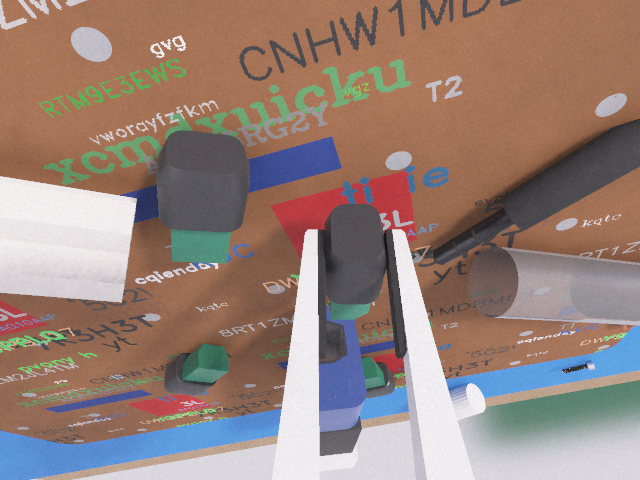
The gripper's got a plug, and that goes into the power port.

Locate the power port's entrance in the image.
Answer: [327, 341]

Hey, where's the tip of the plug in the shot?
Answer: [348, 297]

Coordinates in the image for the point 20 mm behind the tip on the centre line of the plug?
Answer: [352, 267]

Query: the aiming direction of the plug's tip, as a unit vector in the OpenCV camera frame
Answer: [0.02, 0.54, 0.84]

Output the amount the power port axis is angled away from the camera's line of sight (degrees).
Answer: 22

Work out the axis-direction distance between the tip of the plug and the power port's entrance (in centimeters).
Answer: 3.8

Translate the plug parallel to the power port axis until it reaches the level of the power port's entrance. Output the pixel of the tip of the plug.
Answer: [342, 342]

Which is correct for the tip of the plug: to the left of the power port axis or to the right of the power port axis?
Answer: right

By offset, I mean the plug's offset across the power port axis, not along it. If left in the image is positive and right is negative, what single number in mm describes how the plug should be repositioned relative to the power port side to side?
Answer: +6 mm

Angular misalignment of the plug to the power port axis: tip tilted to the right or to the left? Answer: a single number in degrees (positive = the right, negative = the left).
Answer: +1

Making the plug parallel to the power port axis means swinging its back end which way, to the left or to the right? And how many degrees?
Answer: 1° right

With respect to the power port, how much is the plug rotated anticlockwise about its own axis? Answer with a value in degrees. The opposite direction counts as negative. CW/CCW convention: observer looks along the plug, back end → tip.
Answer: -6

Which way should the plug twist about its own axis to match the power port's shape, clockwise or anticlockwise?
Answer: anticlockwise
